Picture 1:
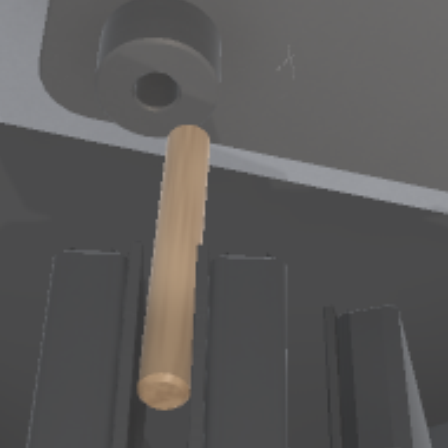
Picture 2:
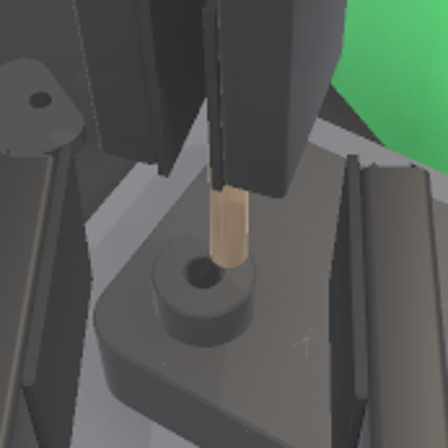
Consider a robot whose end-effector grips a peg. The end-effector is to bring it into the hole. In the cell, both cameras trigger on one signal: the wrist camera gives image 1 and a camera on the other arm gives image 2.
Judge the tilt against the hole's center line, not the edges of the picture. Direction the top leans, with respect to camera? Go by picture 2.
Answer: Away from the camera.
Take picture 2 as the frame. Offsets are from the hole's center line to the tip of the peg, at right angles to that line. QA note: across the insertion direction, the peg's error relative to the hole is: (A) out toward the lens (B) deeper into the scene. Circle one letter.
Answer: A
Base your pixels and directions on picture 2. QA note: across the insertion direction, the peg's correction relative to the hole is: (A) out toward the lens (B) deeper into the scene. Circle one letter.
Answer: B
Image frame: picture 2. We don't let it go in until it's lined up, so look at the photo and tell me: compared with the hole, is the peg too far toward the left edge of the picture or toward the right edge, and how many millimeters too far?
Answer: Toward the right edge, 3 mm
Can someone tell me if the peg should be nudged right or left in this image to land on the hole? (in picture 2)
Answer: It should be nudged left.
